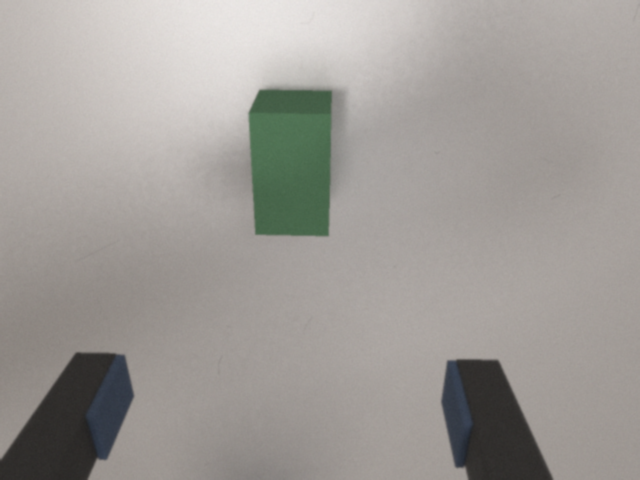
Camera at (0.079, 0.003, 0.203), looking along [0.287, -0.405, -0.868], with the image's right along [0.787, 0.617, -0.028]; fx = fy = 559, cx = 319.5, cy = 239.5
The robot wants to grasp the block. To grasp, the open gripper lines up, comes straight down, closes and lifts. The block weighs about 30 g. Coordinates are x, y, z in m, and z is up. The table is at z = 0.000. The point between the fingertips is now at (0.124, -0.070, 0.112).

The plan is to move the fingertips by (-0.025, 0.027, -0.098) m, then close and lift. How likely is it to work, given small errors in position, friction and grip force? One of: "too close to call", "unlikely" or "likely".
too close to call

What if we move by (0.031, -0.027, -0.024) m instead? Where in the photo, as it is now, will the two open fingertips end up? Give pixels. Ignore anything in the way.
(206, 420) and (440, 425)
